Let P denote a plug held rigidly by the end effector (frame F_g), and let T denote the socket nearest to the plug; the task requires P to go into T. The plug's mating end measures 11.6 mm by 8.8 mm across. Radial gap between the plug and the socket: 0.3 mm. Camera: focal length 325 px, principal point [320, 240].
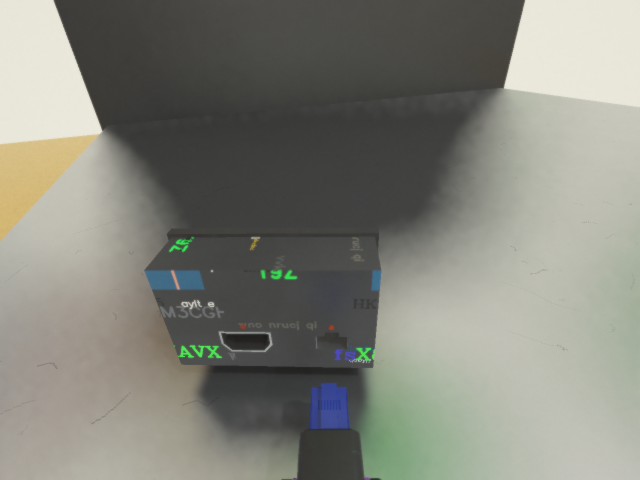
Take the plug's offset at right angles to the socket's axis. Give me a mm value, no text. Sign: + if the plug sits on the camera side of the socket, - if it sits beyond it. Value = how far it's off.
-2
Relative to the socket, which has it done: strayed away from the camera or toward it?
away
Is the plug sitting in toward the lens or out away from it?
out
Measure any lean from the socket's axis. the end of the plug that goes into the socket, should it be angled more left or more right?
right
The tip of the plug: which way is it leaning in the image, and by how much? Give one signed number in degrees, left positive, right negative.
2°
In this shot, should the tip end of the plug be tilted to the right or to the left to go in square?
It should be tilted to the right.
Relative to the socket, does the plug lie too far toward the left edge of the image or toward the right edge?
It lies too far toward the left edge.
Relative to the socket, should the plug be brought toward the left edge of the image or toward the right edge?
It should be brought toward the right edge.
